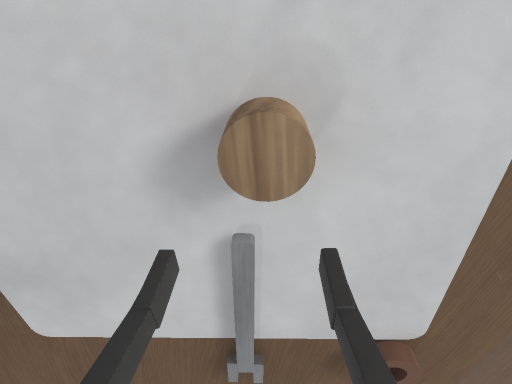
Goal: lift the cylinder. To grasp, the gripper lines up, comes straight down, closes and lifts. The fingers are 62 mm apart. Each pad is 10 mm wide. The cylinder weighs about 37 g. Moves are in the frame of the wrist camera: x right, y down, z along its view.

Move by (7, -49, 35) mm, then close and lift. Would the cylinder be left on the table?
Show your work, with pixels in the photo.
Open fingertips: (206, 158) and (317, 155)
Their height above the table: 19 mm
Way in: clear.
The fingers overlap it by 11 mm from their tips.
Width at the pads: 50 mm
Once gripped, the pads press on it head-on.
Weight: about 37 g
Center of mass: (266, 149), 3 mm horizontally from the middle of where it's gripped
The pads can hold that.
Answer: No

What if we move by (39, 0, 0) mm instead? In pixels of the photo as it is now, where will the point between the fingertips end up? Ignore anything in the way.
(338, 259)

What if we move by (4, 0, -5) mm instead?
(255, 262)

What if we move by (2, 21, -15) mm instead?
(252, 323)

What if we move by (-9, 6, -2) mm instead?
(226, 275)
